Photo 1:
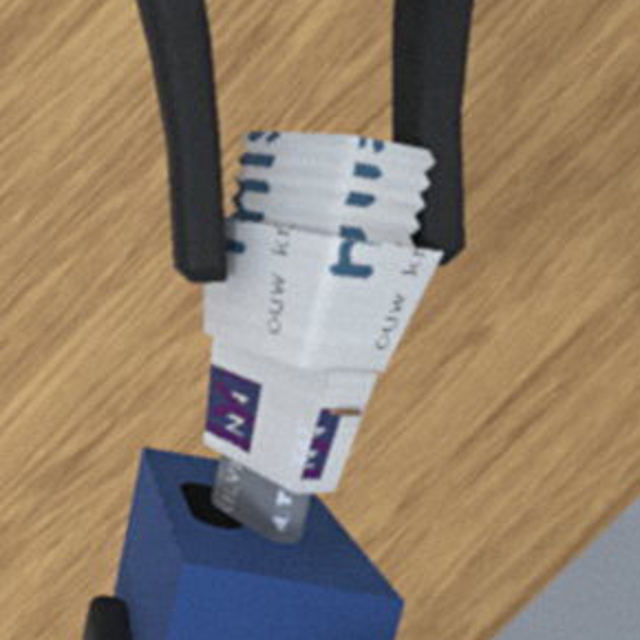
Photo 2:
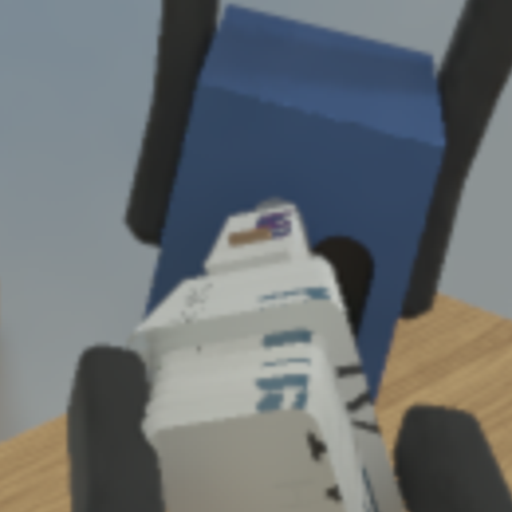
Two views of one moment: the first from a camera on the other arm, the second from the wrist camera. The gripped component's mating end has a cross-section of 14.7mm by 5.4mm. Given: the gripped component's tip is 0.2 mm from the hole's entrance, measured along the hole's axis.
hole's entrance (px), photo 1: [209, 504]
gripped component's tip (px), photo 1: [253, 520]
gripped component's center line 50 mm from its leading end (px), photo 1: [333, 148]
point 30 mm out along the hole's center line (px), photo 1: [255, 295]
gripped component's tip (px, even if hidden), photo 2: [289, 260]
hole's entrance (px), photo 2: [330, 305]
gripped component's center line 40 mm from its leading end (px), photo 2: [269, 454]
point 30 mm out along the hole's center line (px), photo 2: [321, 447]
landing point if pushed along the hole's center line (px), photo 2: [289, 259]
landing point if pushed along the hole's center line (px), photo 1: [253, 521]
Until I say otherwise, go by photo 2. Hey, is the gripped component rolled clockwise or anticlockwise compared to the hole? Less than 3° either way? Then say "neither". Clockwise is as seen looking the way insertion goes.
anticlockwise
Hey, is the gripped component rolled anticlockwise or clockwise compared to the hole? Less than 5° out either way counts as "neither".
anticlockwise
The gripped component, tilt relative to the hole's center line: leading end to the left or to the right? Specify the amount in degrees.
left, 1°
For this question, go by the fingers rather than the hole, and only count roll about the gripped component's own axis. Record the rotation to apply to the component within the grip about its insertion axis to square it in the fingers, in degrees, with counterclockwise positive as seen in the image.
-28°
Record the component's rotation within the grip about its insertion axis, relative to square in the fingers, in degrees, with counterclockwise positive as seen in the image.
+28°
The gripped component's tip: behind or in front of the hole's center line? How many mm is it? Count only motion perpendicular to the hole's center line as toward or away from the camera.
in front, 4.4 mm
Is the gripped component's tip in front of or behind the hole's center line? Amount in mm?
in front, 4.4 mm
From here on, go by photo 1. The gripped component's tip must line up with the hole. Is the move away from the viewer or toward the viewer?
away
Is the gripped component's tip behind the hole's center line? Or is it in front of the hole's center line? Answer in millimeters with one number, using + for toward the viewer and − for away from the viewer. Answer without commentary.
2.1
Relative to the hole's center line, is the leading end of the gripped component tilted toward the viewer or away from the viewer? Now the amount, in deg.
0°
